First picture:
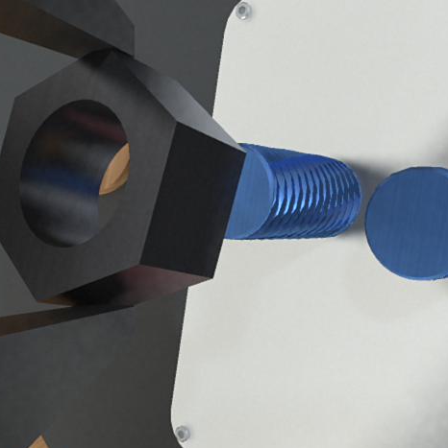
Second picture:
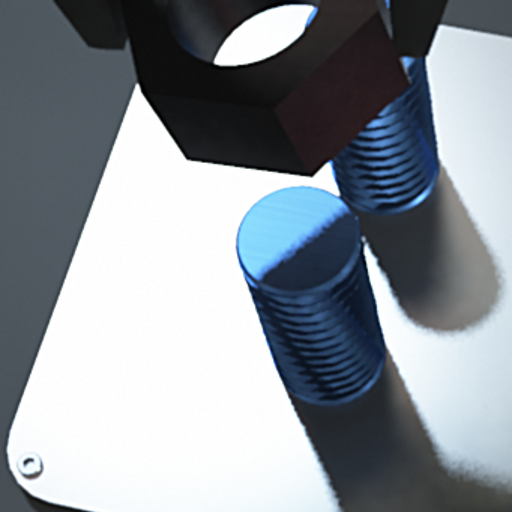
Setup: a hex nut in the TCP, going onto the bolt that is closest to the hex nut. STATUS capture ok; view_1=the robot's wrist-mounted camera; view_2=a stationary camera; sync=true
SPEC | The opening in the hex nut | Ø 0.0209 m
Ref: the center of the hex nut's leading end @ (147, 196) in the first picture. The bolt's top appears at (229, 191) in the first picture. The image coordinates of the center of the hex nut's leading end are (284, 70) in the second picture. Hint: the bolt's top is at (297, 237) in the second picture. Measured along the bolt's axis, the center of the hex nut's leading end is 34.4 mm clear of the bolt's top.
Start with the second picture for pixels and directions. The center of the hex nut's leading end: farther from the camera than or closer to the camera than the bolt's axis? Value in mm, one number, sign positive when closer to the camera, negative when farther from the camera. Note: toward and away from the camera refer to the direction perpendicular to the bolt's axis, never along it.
-6.0

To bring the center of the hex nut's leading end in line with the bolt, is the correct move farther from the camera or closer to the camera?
closer

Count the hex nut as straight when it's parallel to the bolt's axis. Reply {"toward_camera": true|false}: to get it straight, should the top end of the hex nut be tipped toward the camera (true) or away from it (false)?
{"toward_camera": true}

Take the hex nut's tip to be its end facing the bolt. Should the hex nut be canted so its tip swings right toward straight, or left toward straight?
Left

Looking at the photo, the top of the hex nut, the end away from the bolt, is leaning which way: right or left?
left
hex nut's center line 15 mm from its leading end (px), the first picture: (81, 175)
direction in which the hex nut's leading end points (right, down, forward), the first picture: [0.60, 0.16, 0.78]
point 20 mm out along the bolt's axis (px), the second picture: (278, 169)
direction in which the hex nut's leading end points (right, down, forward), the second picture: [0.19, 0.39, 0.90]
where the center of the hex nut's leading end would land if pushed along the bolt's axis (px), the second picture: (316, 197)
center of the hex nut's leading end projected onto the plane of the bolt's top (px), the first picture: (260, 202)
